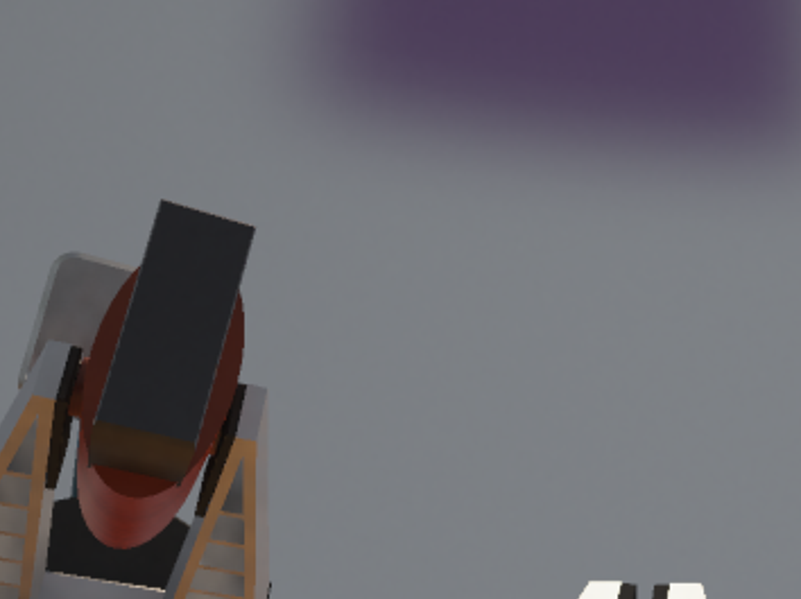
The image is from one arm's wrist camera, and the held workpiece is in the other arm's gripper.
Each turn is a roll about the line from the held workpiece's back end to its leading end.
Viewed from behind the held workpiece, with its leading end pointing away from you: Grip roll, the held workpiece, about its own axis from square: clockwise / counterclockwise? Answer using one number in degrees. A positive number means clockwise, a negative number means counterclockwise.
-2
